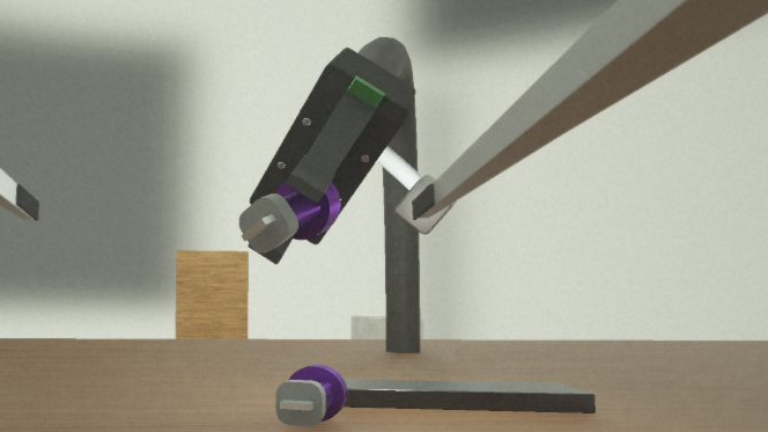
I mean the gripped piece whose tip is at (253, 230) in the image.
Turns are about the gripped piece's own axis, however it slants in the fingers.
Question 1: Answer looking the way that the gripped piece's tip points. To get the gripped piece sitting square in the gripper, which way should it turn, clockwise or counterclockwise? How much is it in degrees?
clockwise, 18 degrees
